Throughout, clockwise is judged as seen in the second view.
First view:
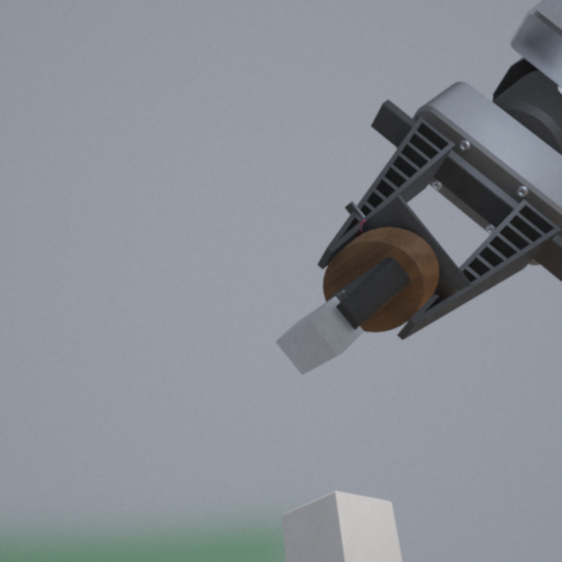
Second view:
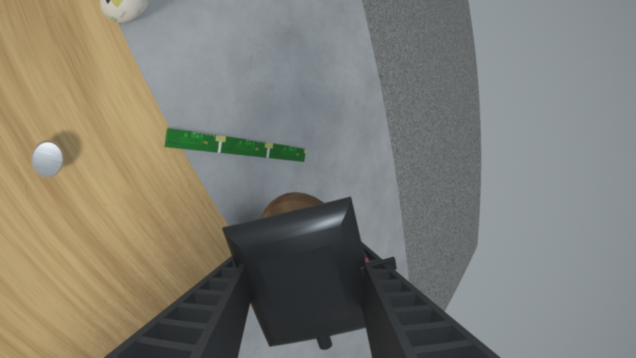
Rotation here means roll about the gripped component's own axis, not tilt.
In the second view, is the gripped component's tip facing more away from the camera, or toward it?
away
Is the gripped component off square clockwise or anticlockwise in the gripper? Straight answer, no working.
anticlockwise
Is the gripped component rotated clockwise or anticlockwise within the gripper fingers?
anticlockwise
